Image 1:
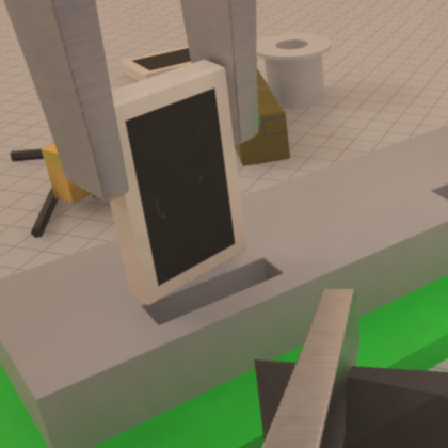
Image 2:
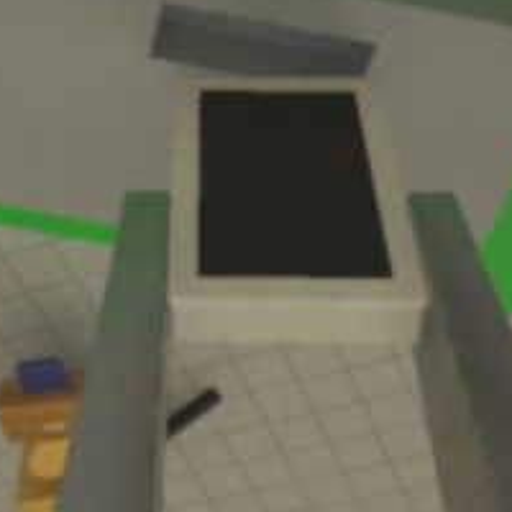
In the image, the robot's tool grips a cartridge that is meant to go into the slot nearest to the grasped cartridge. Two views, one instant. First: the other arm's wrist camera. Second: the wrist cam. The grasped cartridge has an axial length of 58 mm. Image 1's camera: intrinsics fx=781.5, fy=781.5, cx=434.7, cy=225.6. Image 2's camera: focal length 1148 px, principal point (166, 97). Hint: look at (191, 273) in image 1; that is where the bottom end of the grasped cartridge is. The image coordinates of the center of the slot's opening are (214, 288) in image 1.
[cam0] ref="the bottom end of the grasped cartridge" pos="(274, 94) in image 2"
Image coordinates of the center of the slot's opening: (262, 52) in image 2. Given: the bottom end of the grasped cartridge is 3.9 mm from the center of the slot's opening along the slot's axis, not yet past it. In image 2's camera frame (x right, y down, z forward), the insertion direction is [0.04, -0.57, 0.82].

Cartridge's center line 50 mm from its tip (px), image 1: (164, 111)
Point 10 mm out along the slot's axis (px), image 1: (209, 259)
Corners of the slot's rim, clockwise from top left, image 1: (141, 305), (263, 257), (282, 272), (159, 324)
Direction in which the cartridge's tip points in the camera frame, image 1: [-0.03, 0.84, 0.54]
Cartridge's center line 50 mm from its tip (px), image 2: (292, 283)
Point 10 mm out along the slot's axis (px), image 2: (263, 84)
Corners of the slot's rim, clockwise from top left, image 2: (162, 3), (376, 45), (357, 98), (149, 58)
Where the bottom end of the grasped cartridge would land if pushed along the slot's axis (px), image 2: (273, 81)
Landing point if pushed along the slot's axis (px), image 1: (194, 284)
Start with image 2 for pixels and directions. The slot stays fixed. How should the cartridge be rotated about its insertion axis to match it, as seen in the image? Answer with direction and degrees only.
clockwise 12 degrees
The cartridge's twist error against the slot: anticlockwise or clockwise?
The twist error is anticlockwise.
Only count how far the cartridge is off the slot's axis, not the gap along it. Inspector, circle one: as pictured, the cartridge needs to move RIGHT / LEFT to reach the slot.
Left
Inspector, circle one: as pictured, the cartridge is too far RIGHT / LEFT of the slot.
Right
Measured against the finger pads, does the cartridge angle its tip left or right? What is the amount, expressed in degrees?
0°
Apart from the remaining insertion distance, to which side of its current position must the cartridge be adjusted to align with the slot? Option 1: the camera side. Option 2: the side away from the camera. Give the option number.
1
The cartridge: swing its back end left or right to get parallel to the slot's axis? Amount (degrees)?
Left, 1°
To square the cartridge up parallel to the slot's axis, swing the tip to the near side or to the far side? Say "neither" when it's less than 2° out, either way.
Near side
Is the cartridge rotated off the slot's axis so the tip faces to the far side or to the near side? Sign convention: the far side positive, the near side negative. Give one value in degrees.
+3
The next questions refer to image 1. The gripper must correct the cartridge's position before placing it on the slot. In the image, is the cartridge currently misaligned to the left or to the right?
To the left
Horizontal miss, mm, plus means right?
-5 mm
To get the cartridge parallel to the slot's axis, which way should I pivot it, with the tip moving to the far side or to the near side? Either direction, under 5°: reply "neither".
neither
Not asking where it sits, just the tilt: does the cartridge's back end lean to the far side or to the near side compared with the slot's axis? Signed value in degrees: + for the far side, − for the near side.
-3
